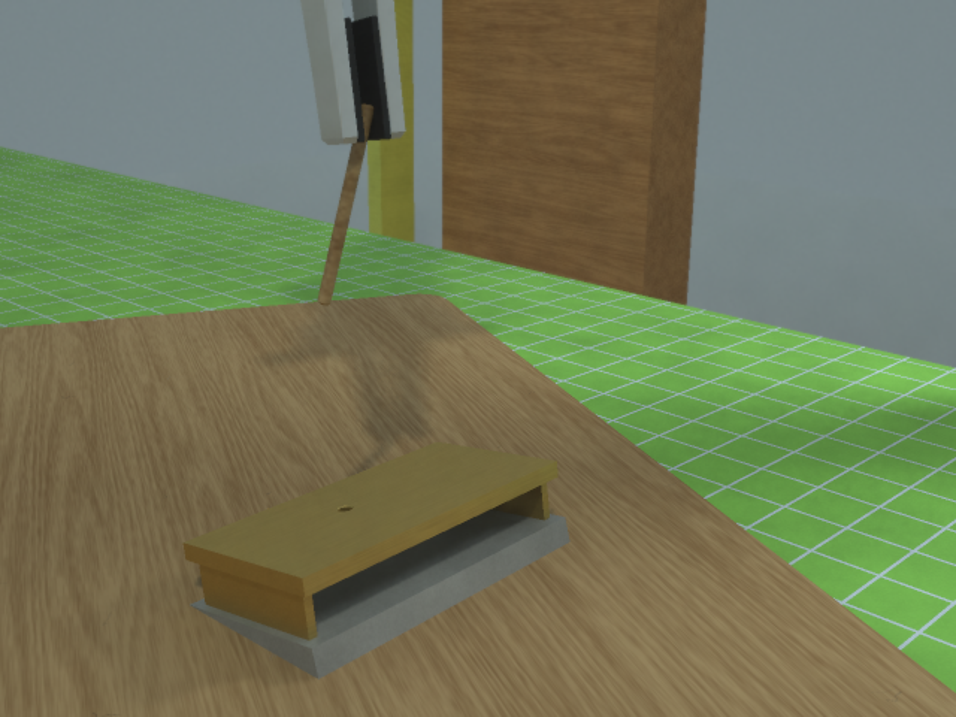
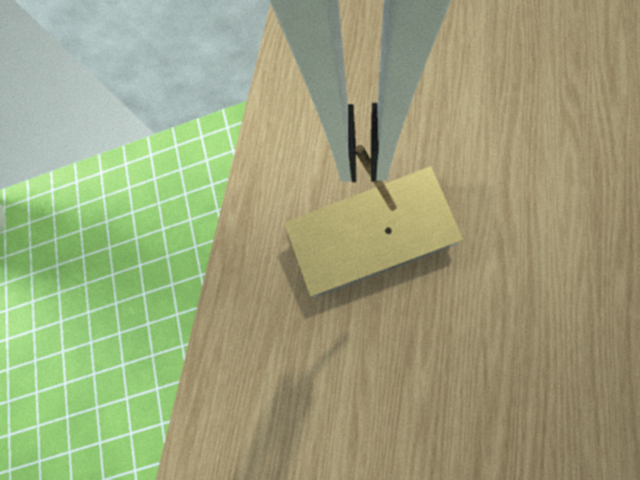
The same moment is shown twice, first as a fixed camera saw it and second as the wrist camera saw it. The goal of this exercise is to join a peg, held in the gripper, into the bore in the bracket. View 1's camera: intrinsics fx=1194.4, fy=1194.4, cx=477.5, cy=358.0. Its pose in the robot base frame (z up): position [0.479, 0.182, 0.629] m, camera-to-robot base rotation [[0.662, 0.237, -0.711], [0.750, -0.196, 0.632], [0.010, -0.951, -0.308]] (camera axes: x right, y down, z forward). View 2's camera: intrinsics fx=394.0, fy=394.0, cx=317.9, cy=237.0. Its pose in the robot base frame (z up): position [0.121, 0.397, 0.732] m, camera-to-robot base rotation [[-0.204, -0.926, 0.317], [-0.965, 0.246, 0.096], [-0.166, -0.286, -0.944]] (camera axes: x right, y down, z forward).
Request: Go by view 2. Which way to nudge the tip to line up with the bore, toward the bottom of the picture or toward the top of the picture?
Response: Down

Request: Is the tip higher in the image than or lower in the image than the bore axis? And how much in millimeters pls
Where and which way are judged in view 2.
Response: 1 mm higher

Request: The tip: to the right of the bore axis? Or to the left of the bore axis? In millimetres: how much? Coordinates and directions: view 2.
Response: 1 mm left

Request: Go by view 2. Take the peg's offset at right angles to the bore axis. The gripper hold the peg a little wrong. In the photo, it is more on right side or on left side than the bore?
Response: Left side

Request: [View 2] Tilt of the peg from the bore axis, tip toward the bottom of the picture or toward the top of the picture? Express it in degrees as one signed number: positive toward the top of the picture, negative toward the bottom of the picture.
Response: -11

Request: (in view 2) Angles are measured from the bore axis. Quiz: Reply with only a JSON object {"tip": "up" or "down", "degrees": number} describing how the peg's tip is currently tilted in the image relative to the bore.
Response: {"tip": "down", "degrees": 11}

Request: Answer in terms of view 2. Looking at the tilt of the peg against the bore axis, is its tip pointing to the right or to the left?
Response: Right

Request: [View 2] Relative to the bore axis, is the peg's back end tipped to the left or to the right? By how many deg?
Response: 16 deg left
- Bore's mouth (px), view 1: (345, 508)
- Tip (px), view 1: (323, 303)
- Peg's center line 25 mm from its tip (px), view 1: (341, 222)
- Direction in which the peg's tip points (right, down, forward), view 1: [-0.24, 0.94, 0.24]
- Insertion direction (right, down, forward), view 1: [0.10, 0.97, 0.21]
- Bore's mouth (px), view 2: (388, 230)
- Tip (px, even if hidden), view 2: (393, 207)
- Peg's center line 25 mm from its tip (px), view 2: (381, 186)
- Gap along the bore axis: 64 mm
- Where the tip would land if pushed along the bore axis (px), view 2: (386, 228)
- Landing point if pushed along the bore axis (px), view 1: (350, 508)

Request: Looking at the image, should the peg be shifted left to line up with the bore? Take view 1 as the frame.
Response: Yes
